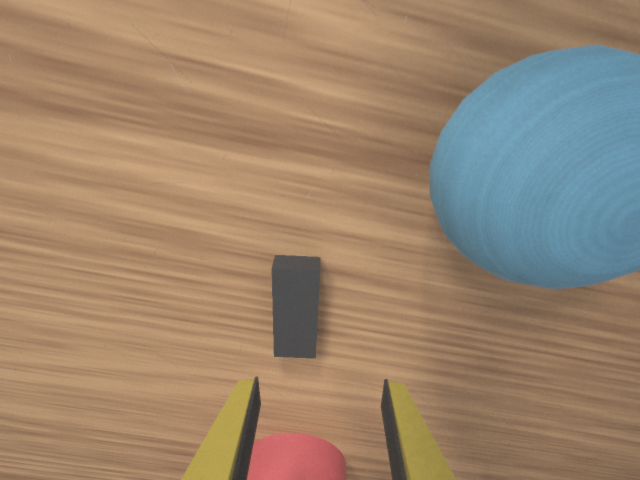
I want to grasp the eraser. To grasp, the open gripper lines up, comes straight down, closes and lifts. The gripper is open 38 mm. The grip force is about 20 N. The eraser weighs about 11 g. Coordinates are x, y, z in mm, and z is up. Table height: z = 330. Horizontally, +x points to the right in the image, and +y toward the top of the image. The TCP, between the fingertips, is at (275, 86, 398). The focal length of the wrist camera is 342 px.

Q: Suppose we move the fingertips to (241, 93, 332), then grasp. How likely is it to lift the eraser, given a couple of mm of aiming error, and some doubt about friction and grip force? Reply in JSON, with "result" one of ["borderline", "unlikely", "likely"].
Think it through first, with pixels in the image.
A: Open fingertips: (210, 260) and (290, 261)
Their height above the table: 2 mm
Way in: a finger hits the eraser at (290, 268).
Answer: {"result": "unlikely"}

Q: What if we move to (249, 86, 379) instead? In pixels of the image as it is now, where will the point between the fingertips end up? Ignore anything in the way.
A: (248, 346)

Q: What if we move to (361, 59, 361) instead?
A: (516, 363)

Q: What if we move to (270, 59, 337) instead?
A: (312, 324)

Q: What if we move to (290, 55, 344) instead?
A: (351, 341)

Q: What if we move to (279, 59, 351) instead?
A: (329, 346)

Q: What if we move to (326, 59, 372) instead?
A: (444, 385)
